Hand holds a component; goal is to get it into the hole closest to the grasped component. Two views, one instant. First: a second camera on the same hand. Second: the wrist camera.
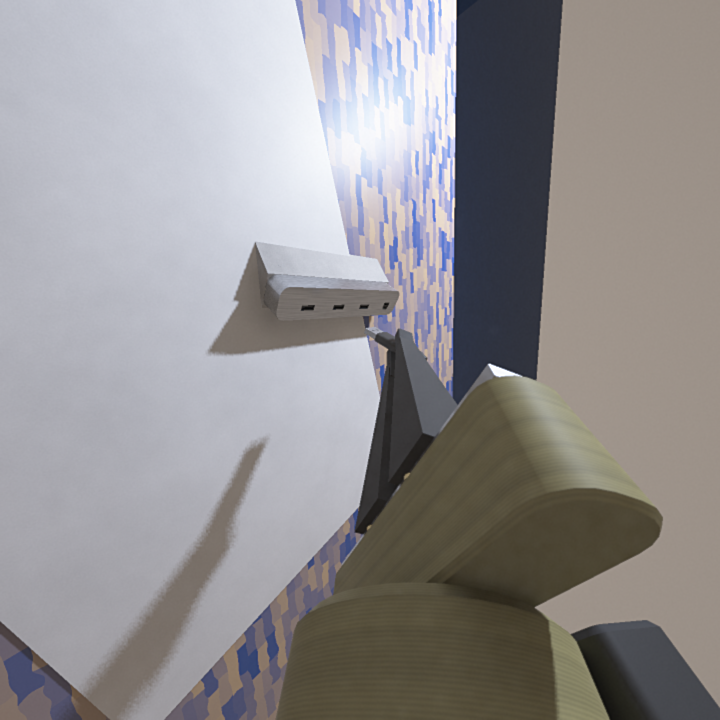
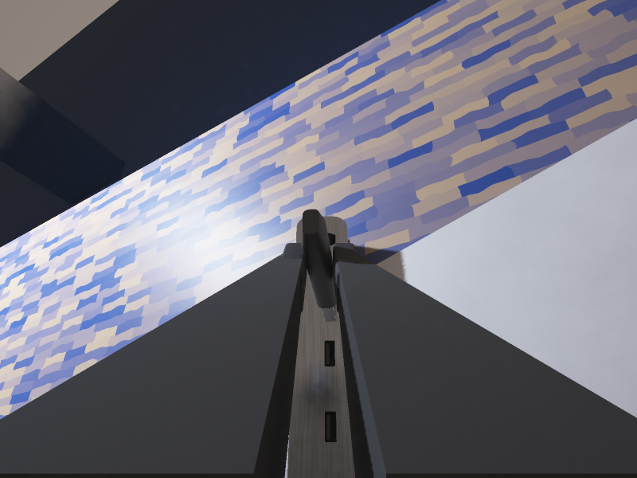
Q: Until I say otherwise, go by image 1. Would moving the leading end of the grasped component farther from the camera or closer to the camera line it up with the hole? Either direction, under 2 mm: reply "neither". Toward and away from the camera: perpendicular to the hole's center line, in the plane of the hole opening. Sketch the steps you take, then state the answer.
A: Image 1: leading end at [369, 329], hole at [338, 307]
Image 2: leading end at [330, 308], hole at [329, 353]
Let g be the gap along the axis, d the offset away from image 1's camera, and s the offset downward in image 1
s ≈ -1.9 mm
In image 1 it looks 30.0 mm out along the axis: 0.76 g + 0.65 d = 30.0
In image 2 it looks 17.1 mm out along the axis: 0.38 g + 0.83 d - 0.41 s = 17.1
Solving: g = 37.2 mm, d = 2.6 mm
Final answer: closer
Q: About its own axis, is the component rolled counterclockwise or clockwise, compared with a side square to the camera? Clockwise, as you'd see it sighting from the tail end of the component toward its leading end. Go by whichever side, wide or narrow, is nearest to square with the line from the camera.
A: counterclockwise
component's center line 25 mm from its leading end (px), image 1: [393, 343]
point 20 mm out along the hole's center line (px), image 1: [353, 319]
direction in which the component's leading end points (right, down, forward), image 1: [-0.70, -0.48, 0.53]
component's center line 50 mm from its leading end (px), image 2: [311, 226]
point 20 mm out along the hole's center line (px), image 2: [330, 334]
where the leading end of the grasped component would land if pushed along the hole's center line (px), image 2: [328, 346]
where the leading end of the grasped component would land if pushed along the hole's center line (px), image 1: [341, 306]
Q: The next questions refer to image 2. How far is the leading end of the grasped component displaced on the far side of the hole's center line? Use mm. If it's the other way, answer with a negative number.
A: 3.3
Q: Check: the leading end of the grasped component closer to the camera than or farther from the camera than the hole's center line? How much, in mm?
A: farther, 3.3 mm
